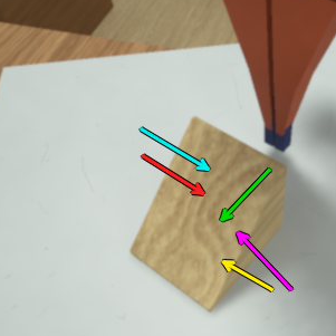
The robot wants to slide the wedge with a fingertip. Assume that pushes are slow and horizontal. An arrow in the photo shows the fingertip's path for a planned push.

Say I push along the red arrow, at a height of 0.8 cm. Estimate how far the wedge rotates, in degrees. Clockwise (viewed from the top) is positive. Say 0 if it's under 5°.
10
